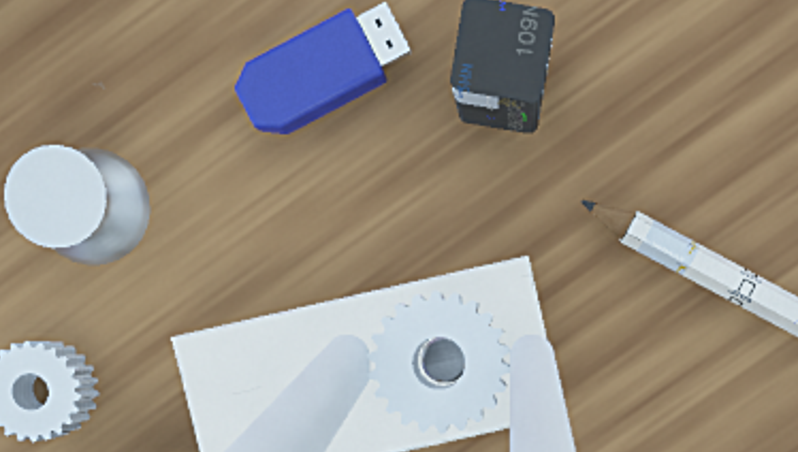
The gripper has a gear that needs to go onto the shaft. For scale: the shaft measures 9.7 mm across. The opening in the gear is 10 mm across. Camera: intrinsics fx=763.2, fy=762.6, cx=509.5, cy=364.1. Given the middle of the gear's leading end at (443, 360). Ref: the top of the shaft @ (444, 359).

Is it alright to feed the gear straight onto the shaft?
Yes. It's lined up and straight, so guide it straight on.
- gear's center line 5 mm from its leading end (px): (440, 361)
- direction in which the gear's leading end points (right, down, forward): [0.00, -0.05, 1.00]
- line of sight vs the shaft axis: 6°
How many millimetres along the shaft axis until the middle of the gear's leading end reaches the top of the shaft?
Can't tell exactly when looking along the axis: about 0 to 9 mm. A look from the side would settle it.
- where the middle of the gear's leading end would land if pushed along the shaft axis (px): (444, 359)
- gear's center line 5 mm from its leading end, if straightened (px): (440, 361)
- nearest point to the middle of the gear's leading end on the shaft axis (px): (443, 360)
